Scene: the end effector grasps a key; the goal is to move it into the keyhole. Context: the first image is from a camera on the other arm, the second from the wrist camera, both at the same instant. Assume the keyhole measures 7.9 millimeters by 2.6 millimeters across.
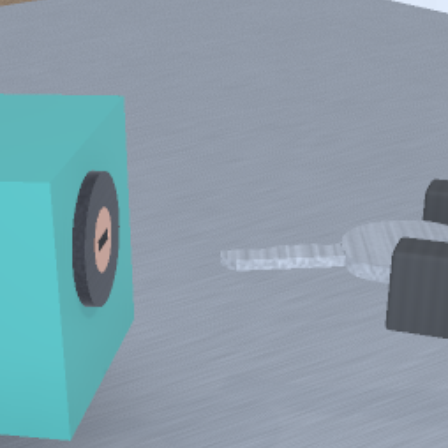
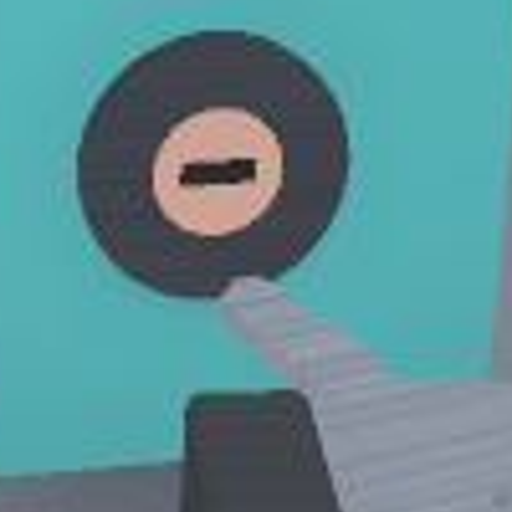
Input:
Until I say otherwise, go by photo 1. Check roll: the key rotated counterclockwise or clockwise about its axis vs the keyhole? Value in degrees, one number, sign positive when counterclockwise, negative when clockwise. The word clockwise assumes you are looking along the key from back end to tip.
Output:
0
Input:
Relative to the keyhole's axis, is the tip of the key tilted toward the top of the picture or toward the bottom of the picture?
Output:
down
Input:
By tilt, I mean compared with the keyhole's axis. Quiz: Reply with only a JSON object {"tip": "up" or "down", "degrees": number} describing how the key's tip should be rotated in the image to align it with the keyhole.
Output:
{"tip": "up", "degrees": 5}
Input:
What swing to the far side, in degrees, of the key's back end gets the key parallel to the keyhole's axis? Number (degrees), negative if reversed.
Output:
-9
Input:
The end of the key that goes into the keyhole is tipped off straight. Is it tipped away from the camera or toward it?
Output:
toward
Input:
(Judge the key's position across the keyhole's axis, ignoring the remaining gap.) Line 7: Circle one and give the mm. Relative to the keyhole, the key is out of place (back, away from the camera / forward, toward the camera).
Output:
Forward, toward the camera, 4 mm
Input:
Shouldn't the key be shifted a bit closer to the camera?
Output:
No
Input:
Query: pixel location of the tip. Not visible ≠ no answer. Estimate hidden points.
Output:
(220,258)
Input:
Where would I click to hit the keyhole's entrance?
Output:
(103,239)
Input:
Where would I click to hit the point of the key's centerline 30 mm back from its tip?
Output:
(373,252)
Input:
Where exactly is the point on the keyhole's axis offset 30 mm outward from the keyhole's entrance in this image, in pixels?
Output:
(246,246)
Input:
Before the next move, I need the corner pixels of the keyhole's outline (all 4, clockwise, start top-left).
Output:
(107,226), (108,238), (98,252), (97,241)
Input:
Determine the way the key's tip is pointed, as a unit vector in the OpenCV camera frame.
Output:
[-0.99, 0.03, 0.11]
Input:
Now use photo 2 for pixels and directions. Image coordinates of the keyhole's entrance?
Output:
(218,172)
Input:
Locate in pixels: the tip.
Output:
(245,290)
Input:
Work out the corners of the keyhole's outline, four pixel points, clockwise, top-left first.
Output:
(180,163), (256,157), (255,181), (179,187)
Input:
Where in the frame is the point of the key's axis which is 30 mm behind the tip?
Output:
(421,439)
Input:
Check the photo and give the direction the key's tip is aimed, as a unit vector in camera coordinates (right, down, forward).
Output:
[-0.24, -0.26, 0.94]
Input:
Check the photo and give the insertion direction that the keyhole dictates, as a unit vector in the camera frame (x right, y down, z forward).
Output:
[-0.06, -0.30, 0.95]
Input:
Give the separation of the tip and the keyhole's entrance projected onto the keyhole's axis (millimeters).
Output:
25 mm
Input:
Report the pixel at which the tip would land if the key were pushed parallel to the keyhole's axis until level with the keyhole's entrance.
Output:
(175,185)
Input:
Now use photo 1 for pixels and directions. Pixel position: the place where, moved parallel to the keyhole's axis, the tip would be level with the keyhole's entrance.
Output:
(98,252)
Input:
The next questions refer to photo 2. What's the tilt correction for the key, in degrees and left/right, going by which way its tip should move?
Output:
10° right
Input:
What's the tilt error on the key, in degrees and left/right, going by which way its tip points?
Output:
10° left
